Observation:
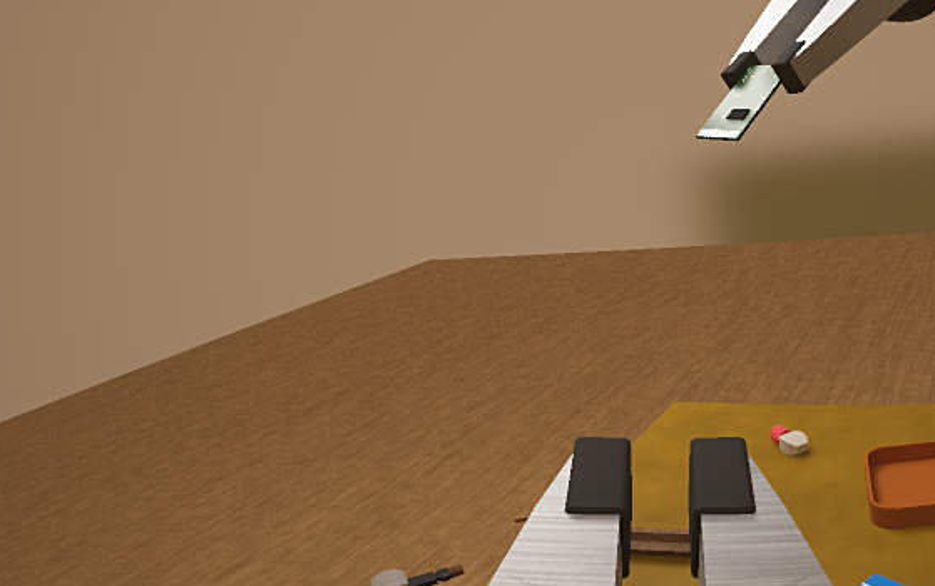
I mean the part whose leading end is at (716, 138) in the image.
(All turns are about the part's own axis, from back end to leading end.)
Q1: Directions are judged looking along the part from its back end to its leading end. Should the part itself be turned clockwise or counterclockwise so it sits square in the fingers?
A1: clockwise
